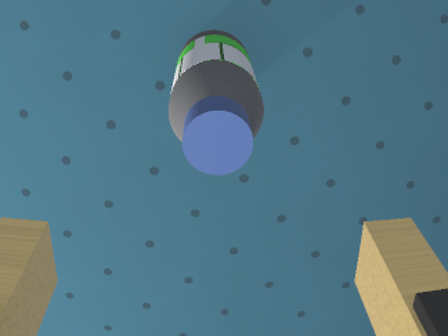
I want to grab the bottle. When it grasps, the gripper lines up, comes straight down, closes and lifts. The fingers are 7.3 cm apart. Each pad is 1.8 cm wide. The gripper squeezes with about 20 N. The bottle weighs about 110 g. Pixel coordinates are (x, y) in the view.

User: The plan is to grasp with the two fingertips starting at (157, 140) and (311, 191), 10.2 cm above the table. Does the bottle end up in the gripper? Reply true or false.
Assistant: false
